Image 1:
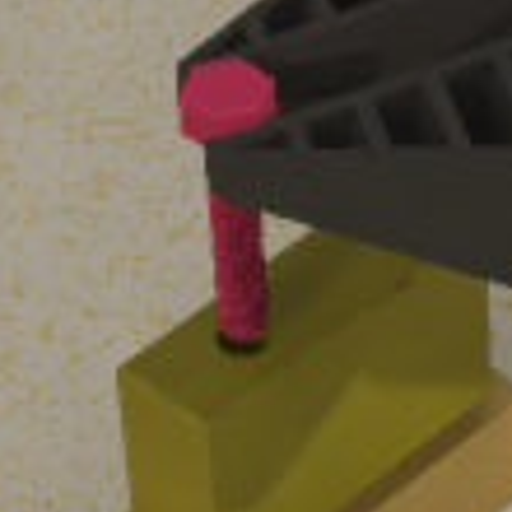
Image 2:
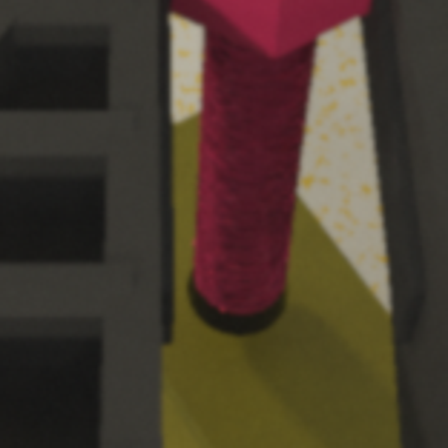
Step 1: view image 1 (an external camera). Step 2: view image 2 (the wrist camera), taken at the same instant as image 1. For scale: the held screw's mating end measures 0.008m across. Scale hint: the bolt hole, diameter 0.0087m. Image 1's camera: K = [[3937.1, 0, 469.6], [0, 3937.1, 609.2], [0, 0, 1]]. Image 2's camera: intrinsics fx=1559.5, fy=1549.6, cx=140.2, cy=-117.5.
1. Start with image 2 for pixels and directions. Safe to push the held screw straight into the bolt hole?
Yes. It's lined up and straight, so push it straight in.
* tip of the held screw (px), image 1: (243, 321)
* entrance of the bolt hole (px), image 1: (243, 337)
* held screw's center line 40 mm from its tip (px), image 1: (228, 123)
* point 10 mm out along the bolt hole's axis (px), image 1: (240, 289)
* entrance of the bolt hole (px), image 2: (237, 289)
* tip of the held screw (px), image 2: (239, 272)
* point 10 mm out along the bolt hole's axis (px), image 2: (243, 229)
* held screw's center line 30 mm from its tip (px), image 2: (258, 60)
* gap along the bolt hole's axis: 3.2 mm
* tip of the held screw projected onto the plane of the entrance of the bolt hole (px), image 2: (237, 290)
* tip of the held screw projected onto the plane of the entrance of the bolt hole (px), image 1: (244, 337)
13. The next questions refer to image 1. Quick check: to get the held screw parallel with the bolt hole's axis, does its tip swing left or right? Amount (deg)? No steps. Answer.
0°
